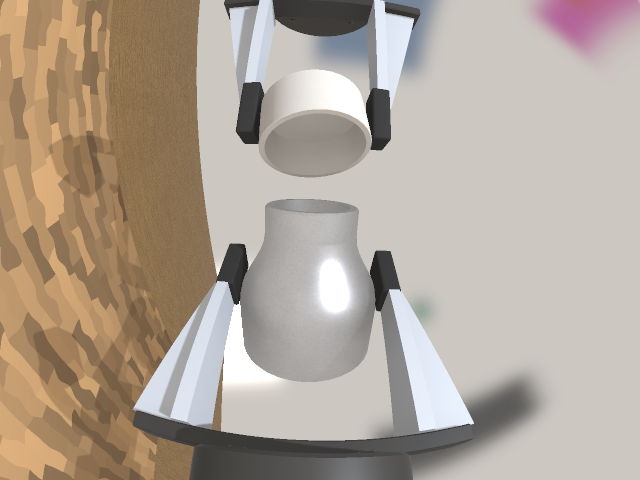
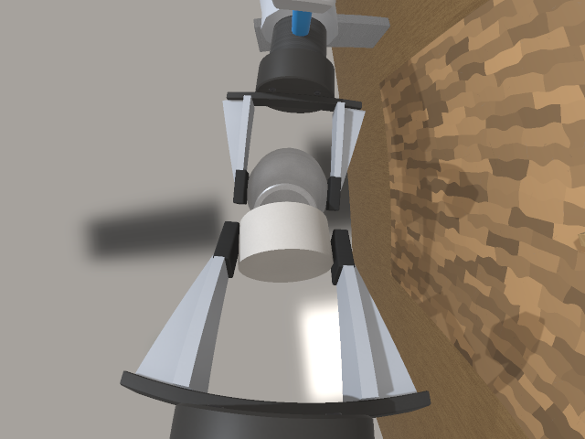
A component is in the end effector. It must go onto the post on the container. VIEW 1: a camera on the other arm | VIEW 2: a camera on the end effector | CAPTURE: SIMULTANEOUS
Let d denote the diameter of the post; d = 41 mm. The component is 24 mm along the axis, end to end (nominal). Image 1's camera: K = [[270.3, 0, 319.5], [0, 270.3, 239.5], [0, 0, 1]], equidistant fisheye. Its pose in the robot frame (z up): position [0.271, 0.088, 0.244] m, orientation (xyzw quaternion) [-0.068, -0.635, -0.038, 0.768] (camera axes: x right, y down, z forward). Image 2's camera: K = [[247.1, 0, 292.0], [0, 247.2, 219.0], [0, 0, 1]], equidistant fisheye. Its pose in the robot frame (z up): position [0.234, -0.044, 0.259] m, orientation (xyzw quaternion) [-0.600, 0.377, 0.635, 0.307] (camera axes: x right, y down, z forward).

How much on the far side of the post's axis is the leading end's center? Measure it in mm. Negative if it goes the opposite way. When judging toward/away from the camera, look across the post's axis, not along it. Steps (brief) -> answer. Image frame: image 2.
Image 2: leading end at (283, 227), post at (285, 215)
Image 1: leading end at (315, 148), post at (312, 205)
Let g be the gap along the axis, d the offset away from image 2's camera, and s the offset to the right in image 2
s ≈ -0.2 mm
In image 2 it looks 6.5 mm out along the axis: 0.39 g + 0.92 d = 6.5
In image 1 it looks 23.6 mm out along the axis: 0.99 g + 0.15 d = 23.6
Solving: g = 24.3 mm, d = -3.2 mm
So: -3.2

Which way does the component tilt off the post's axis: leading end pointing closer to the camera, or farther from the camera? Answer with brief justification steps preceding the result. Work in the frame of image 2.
Leading end at (283, 227)
20 mm back along its center line: (285, 261)
If it were straight, that would be at (282, 245)
The difference has a component of 19.5 px farther from the camera
At about 1.75 px/mm, that's 19.5 / 1.75 = 11.1 mm
Its rear end leans asin(11.1 / 20) = 34° that way, so its leading end points closer to the camera
So: closer

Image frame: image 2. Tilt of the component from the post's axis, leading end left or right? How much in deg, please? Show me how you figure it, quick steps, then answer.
Leading end at (283, 227)
20 mm back along its center line: (285, 261)
If it were straight, that would be at (282, 245)
The difference has a component of 4.9 px right
At about 2.08 px/mm, that's 4.9 / 2.08 = 2.4 mm
Its rear end leans asin(2.4 / 20) = 7° that way, so its leading end points left
So: 7° left
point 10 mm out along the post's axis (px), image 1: (313, 182)
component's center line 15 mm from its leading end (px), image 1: (313, 122)
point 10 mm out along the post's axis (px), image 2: (284, 221)
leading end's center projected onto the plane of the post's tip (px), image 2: (285, 210)
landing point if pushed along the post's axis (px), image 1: (312, 206)

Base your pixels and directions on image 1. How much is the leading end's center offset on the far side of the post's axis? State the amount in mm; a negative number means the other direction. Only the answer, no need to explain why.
-3.4

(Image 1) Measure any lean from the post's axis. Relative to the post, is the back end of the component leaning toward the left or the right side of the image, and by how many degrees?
Toward the left side, 6 degrees

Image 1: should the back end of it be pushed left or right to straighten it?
right
